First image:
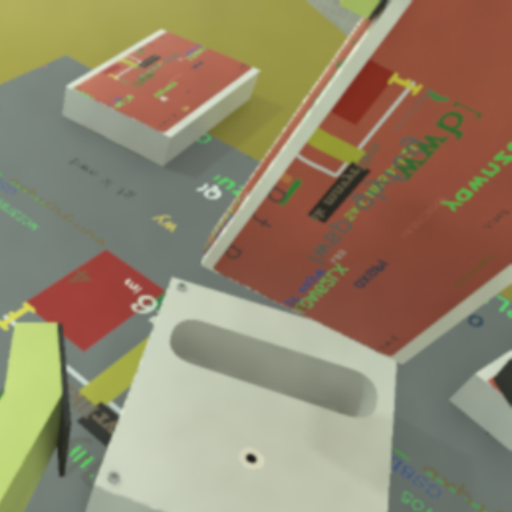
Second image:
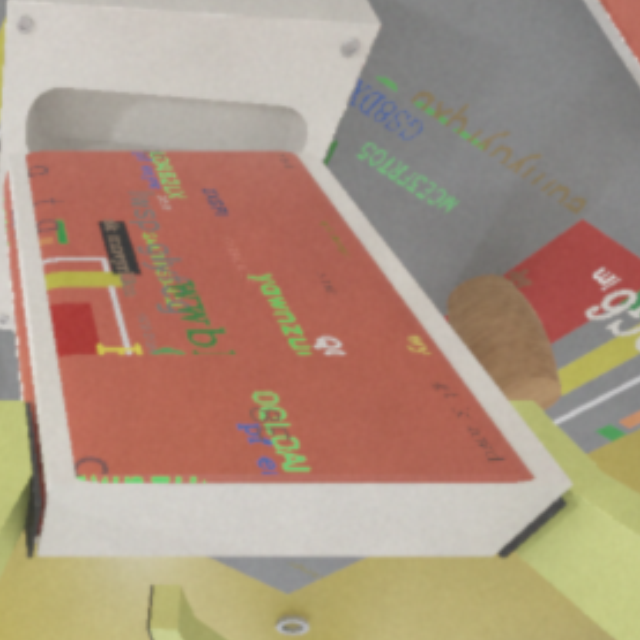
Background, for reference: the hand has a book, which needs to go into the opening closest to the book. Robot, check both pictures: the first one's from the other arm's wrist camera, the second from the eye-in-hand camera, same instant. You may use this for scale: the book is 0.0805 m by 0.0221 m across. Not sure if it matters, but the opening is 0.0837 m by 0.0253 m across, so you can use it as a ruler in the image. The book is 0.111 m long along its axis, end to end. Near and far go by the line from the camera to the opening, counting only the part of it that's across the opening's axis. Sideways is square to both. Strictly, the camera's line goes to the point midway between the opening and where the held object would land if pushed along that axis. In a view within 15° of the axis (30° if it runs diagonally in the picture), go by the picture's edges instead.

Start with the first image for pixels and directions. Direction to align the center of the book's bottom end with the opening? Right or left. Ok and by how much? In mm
Right, 2.9 mm
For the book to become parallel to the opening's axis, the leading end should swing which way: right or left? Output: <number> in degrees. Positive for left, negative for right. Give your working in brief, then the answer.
Leading end at (303, 295)
50 mm back along its center line: (403, 191)
If it were straight, that would be at (369, 180)
The difference has a component of 35.5 px right
At about 3.53 px/mm, that's 35.5 / 3.53 = 10.1 mm
Its back end leans asin(10.1 / 50) = 12° that way, so its leading end points left
=> -12
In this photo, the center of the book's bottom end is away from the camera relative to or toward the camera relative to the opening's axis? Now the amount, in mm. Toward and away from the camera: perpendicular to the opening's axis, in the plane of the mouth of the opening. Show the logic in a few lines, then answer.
The first image: leading end at (303, 295), opening at (271, 366)
The second image: leading end at (151, 189), opening at (160, 139)
Let g be the gap along the axis, d the offset away from the first image's camera, and s the offset to the right in the first image
s ≈ -2.9 mm
In the first image it looks 27.7 mm out along the axis: 0.7 g + 0.71 d + 0.01 s = 27.7
In the second image it looks 12.3 mm out along the axis: 0.41 g - 0.84 d + 0.37 s = 12.3
Solving: g = 37.3 mm, d = 2.3 mm
=> Away, 2.3 mm
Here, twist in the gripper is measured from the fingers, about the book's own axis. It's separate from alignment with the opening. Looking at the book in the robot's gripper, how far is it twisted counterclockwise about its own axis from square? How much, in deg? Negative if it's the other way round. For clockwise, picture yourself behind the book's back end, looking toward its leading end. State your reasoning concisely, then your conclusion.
Across its leading end, its midline runs from (205, 247) to (401, 344)
Square in the fingers, that would run from (205, 247) to (401, 344)
So it's rolled about 0°
=> 0
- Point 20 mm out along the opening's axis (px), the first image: (290, 333)
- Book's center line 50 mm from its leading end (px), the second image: (195, 299)
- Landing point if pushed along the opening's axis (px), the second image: (154, 129)
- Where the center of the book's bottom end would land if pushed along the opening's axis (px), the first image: (266, 359)
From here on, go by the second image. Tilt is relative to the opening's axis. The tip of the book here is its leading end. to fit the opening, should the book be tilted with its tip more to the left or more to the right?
right
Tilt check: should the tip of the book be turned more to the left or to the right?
right
